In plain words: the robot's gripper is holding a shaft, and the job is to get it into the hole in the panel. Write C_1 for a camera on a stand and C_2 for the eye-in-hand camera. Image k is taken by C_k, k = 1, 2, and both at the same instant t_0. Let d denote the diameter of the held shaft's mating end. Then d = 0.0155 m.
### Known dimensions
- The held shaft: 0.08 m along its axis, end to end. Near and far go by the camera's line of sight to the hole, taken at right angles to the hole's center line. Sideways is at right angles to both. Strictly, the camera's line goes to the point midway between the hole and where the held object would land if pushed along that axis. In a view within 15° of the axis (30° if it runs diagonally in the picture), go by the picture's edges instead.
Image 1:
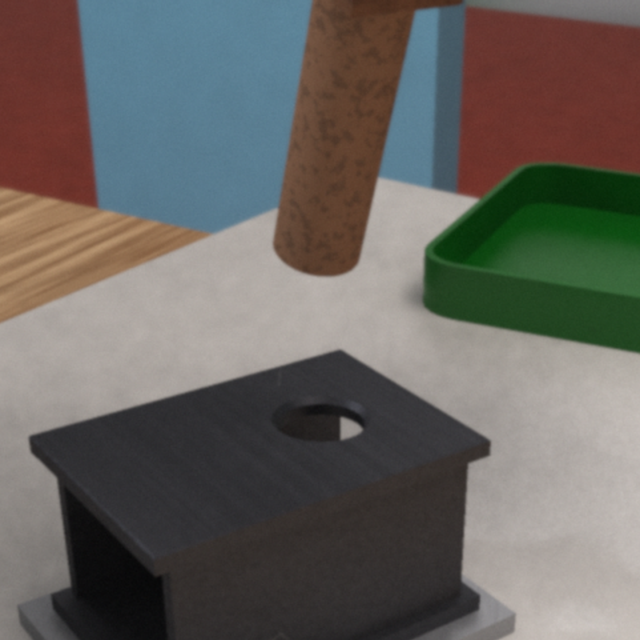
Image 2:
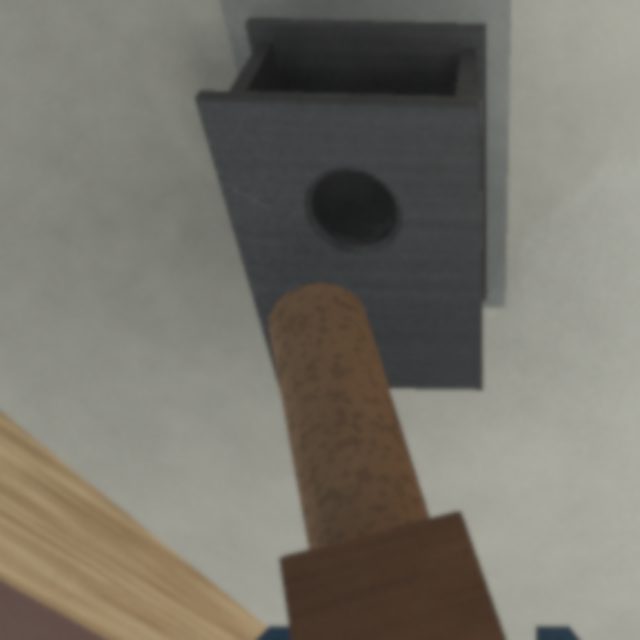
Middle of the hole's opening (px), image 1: [321, 418]
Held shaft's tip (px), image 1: [316, 249]
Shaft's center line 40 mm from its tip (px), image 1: [357, 38]
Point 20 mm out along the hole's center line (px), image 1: [320, 319]
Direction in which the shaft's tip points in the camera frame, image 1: [-0.21, 0.68, 0.70]
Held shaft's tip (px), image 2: [318, 323]
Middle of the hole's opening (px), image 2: [353, 213]
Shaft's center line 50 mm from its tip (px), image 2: [382, 581]
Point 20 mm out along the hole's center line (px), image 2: [336, 274]
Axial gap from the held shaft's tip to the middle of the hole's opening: 33.1 mm
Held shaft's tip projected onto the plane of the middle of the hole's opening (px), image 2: [349, 213]
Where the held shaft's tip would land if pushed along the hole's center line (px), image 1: [318, 416]

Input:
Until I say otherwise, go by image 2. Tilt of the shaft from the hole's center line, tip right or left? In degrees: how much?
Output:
Left, 18 degrees

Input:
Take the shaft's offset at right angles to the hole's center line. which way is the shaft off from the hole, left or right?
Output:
left
